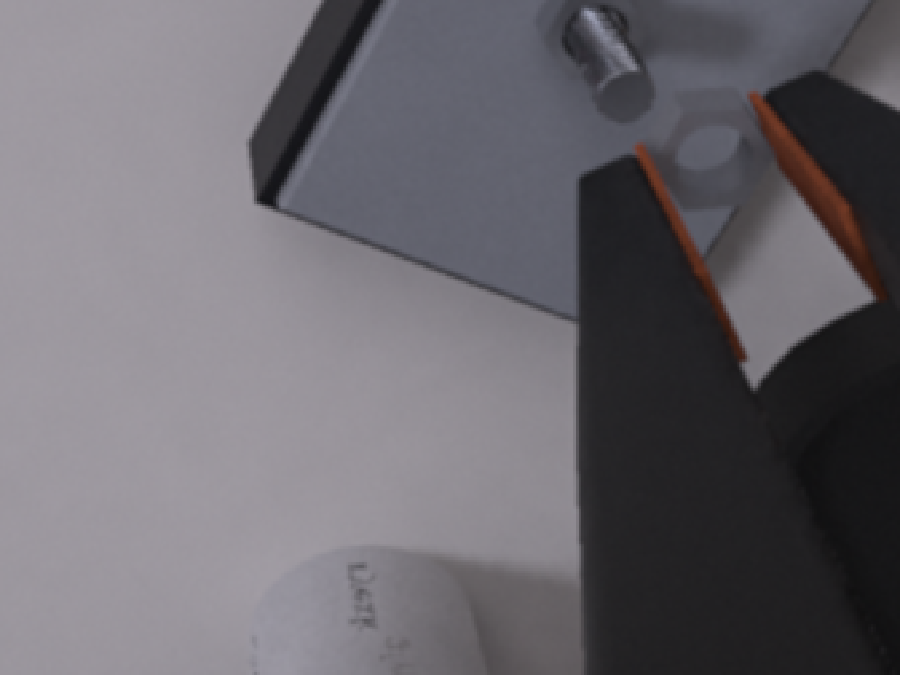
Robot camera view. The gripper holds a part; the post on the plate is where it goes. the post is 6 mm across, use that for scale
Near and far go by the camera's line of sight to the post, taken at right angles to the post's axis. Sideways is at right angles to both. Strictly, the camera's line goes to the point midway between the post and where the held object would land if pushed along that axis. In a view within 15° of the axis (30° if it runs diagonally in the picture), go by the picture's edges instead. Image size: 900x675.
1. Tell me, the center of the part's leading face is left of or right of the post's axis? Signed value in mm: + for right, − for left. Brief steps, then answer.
Leading end at x=702, y=136, post at x=626, y=97
Gap along the axis ≈ 11.0 mm
Pushed straight on, it lands at x=673, y=81
Its miss has a component of 49.1 px right
Scale that way ≈ 10.56 px/mm
Offset = 49.1 / 10.56 = 4.6 mm
So: 4.6
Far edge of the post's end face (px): x=638, y=120
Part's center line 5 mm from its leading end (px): x=713, y=159
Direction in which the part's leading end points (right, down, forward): [-0.05, -0.44, 0.90]
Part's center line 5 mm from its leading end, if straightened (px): x=717, y=162
